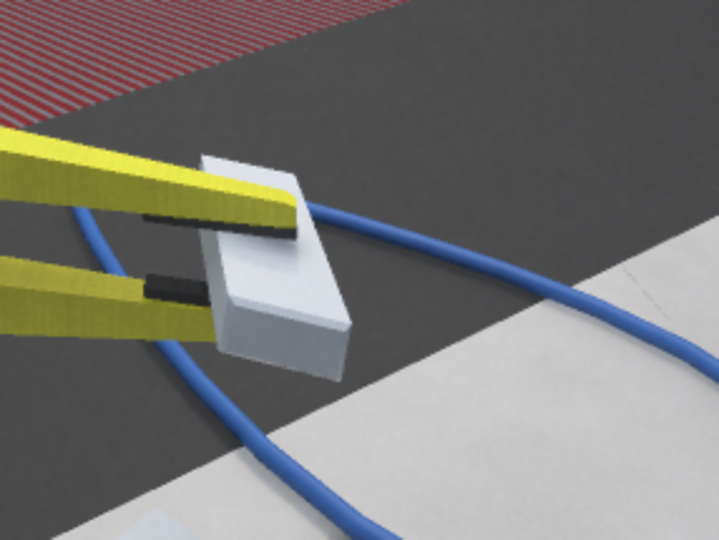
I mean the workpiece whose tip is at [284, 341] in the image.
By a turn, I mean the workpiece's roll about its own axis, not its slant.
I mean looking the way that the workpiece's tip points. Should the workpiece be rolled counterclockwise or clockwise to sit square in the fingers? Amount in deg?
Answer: Clockwise, 9°

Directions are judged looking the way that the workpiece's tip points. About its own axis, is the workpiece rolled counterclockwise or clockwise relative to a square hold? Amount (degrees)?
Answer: Counterclockwise, 9°
